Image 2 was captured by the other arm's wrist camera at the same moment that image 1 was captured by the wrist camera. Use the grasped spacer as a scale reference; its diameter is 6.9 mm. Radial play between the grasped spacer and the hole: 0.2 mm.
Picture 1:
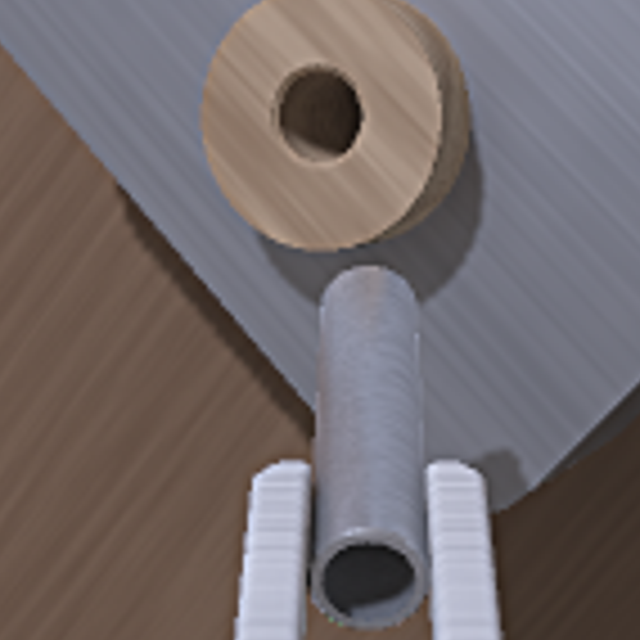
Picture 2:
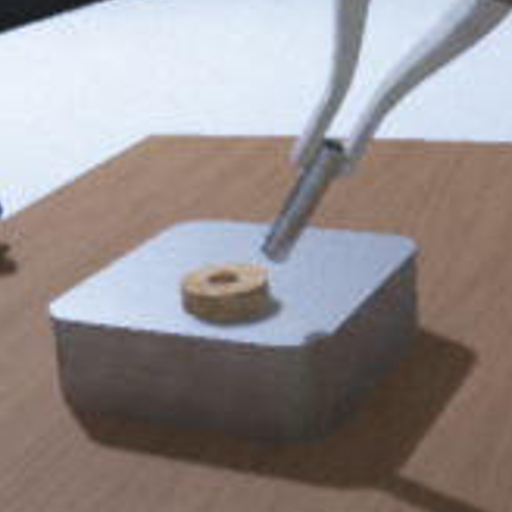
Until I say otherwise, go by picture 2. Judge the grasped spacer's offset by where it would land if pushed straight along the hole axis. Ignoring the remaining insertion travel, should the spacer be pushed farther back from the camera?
Yes.
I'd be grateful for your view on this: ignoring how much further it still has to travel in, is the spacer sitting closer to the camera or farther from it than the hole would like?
closer
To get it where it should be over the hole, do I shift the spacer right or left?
left
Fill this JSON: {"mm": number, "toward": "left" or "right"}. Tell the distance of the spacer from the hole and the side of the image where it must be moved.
{"mm": 12.0, "toward": "left"}
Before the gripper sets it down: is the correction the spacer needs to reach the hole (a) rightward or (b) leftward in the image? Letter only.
b
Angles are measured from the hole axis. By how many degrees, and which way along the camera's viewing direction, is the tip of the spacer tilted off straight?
17° away from the camera
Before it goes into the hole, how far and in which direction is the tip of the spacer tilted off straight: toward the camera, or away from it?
17° away from the camera
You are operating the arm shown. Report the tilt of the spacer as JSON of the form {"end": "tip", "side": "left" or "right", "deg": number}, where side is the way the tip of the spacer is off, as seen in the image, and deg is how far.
{"end": "tip", "side": "left", "deg": 28}
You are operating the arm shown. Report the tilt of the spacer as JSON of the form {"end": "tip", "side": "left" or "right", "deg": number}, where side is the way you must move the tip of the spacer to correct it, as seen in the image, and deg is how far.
{"end": "tip", "side": "right", "deg": 28}
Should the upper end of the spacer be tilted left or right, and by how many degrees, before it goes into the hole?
Left, 28 degrees
